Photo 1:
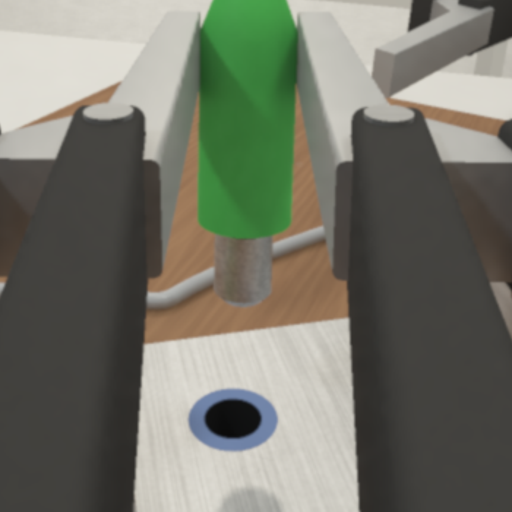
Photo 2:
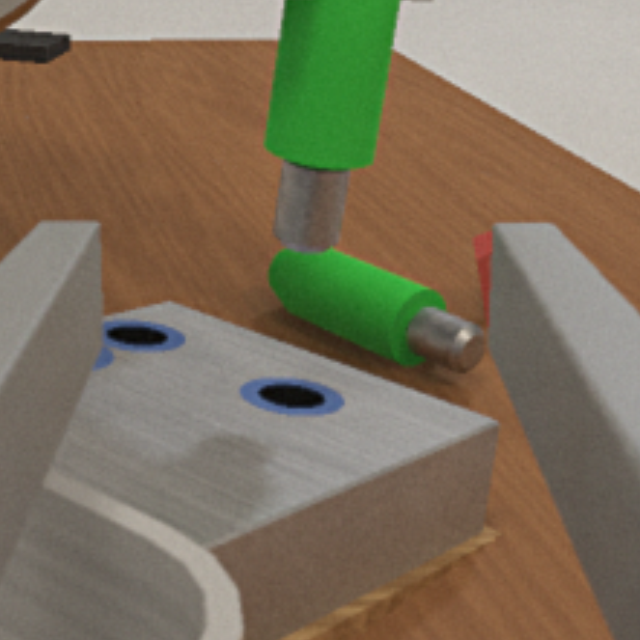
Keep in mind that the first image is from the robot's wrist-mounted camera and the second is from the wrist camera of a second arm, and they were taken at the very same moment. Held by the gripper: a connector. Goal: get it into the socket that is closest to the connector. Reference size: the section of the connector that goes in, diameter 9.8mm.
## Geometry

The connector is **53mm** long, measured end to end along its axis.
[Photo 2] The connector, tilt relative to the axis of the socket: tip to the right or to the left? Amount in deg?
left, 2 degrees

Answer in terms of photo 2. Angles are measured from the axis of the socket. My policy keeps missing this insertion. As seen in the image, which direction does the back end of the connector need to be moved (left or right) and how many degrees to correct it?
Left, 2 degrees

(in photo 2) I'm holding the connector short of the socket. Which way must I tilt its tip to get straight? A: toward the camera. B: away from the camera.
A

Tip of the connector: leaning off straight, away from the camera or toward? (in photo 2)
Away

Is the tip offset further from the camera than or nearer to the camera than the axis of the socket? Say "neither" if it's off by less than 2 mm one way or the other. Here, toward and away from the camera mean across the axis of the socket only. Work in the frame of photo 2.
neither

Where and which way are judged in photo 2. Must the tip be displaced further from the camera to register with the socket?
yes

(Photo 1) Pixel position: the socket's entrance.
x=233, y=418

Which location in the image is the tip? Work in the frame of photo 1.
x=242, y=296

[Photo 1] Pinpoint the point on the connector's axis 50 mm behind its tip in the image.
x=249, y=4

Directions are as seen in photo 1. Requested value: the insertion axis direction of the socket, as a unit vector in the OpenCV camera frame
[0.00, 0.97, 0.25]

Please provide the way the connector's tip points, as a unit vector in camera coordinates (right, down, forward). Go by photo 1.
[-0.02, 0.98, 0.18]

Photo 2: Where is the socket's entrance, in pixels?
x=291, y=396

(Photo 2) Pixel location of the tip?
x=304, y=245

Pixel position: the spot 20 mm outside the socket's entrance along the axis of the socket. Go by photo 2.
x=307, y=268

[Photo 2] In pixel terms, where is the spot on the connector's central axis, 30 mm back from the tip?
x=336, y=40

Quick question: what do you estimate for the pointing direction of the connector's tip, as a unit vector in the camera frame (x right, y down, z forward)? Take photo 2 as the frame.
[-0.14, 0.93, 0.34]

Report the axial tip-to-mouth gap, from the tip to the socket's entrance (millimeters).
23.8 mm

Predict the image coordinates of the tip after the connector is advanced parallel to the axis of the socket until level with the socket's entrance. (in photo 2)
x=286, y=399

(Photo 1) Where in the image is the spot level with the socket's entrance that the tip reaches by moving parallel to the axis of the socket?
x=241, y=416
